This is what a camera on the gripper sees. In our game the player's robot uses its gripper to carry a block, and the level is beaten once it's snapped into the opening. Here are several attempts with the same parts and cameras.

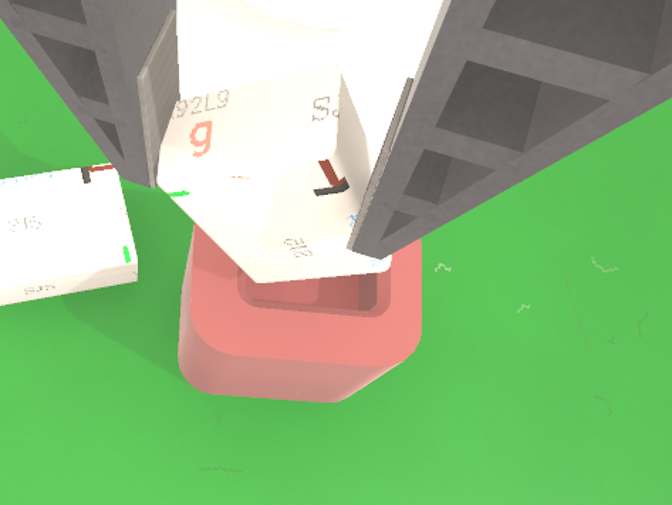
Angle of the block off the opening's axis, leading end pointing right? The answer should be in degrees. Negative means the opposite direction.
32
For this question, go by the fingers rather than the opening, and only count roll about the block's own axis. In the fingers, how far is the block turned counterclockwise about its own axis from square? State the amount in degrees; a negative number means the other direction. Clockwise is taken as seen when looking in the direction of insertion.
16
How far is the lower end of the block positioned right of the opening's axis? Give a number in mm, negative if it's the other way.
-2
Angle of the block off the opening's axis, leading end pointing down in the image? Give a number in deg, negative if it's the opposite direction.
1
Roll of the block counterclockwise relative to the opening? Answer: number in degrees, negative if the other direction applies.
-2
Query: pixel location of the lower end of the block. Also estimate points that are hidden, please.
x=320, y=244
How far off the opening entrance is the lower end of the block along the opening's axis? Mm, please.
12 mm

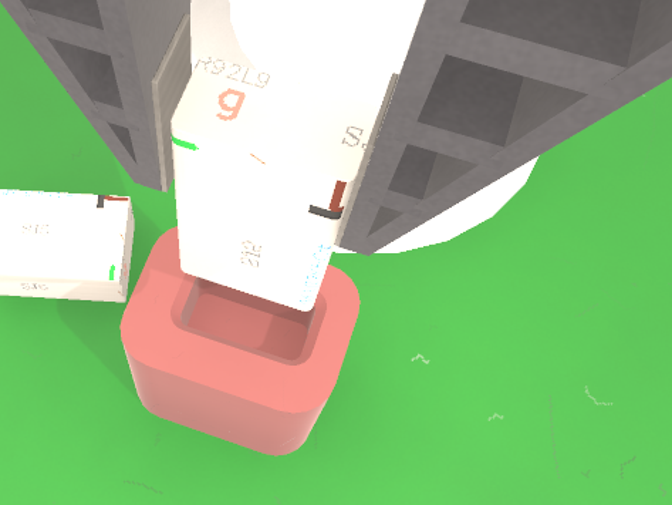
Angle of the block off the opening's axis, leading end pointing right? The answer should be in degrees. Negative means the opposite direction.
0
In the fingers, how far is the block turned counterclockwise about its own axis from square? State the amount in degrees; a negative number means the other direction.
0
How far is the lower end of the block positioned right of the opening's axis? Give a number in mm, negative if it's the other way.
0
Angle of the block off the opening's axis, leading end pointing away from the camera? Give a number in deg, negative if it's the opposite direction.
0
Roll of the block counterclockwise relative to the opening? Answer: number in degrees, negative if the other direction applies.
0
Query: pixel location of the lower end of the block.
x=255, y=262
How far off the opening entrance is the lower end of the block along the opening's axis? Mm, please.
18 mm

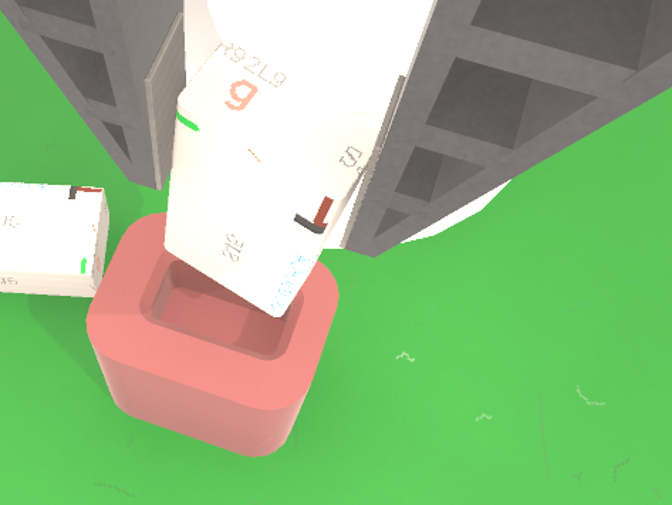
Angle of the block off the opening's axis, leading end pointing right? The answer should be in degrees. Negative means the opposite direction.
-6
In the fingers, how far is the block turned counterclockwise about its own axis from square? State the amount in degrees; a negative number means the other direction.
-12
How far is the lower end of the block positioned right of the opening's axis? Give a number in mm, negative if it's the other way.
2
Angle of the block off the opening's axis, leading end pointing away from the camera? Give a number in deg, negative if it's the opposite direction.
2
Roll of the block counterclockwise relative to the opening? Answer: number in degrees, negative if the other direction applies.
-12
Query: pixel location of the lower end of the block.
x=237, y=257
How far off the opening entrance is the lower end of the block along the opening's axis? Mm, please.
12 mm
